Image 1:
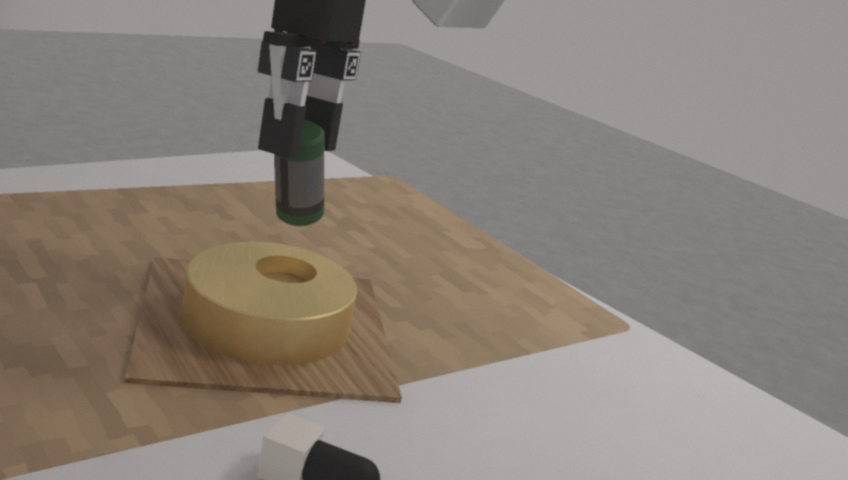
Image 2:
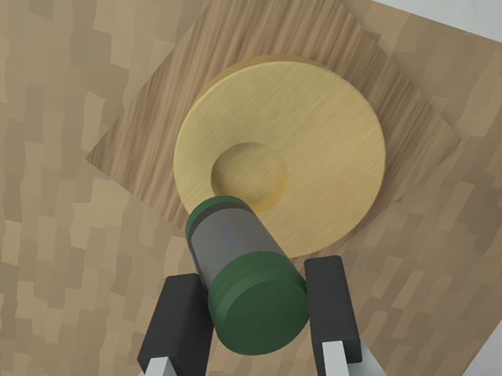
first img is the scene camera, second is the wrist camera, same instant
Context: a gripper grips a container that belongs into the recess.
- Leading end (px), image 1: (300, 214)
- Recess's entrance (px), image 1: (286, 269)
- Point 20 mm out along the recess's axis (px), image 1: (291, 239)
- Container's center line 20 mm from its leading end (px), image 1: (299, 186)
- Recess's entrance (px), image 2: (249, 179)
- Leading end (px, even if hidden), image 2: (219, 226)
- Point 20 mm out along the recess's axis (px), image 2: (250, 198)
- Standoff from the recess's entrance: 0.0309 m
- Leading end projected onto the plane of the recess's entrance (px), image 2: (223, 193)
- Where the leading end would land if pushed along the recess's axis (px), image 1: (292, 259)
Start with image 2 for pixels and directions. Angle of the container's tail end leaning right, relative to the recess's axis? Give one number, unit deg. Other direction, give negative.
16
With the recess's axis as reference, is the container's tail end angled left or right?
Right
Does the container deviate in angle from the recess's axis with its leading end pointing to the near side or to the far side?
Far side
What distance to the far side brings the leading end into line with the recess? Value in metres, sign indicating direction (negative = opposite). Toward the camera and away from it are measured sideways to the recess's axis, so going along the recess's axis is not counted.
-0.0077
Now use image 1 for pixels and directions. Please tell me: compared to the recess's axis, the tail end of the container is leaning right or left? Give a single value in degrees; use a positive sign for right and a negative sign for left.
-8
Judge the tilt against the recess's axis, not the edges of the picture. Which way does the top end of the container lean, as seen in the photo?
Left
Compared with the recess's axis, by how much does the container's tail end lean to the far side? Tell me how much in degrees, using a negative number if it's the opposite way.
-14
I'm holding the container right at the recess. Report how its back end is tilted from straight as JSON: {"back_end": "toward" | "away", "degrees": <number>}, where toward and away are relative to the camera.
{"back_end": "toward", "degrees": 14}
